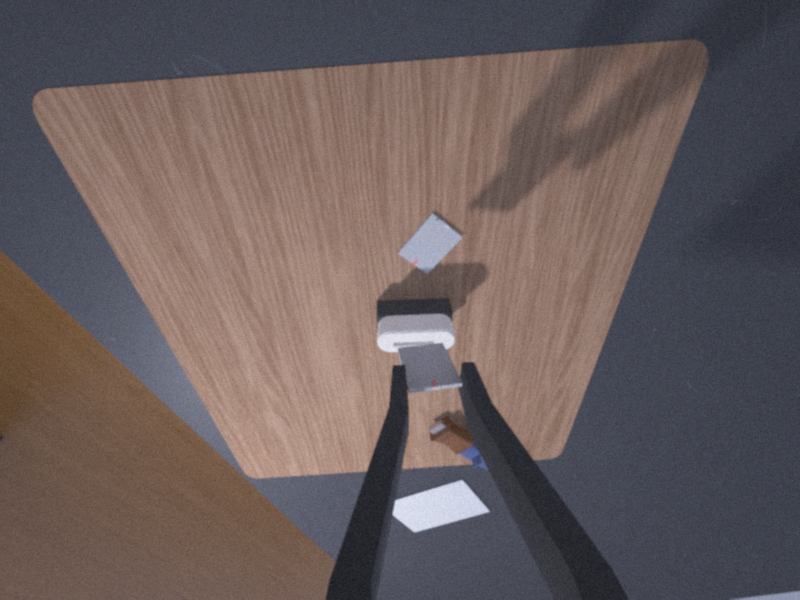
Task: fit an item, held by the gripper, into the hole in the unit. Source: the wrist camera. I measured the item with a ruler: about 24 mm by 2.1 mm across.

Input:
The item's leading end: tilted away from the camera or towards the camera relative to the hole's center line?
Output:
away
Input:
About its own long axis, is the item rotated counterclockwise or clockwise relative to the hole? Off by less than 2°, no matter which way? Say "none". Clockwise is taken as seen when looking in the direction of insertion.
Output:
none
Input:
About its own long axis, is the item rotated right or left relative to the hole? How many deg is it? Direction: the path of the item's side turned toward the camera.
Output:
0°
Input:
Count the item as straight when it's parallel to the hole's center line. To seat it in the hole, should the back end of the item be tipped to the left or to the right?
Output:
left
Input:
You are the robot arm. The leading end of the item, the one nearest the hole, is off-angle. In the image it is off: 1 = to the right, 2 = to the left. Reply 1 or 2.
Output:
2
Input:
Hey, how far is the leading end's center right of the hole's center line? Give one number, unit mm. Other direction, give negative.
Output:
3.2
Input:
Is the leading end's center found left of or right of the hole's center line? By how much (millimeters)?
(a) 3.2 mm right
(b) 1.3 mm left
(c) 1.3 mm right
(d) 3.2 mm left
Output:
a
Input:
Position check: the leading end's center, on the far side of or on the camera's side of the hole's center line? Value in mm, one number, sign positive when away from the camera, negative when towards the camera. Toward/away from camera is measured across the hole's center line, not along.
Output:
-19.8
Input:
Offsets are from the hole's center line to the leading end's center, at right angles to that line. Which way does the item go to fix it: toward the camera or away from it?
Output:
Away from the camera, 19.8 mm.
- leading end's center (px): (420, 346)
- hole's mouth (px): (414, 344)
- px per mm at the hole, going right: 1.6
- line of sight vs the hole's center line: 43°
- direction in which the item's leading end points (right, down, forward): [-0.15, -0.43, 0.89]
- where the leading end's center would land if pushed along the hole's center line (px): (416, 318)
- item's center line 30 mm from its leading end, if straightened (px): (426, 392)
